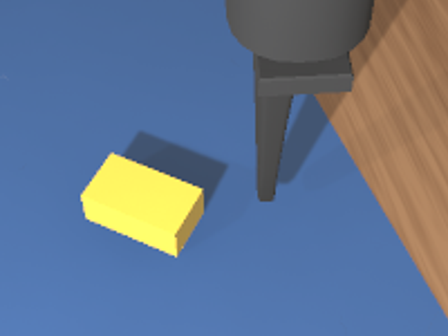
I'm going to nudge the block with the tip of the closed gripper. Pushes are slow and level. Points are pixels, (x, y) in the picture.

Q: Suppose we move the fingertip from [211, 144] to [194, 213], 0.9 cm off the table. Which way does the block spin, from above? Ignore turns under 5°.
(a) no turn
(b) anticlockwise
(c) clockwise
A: c
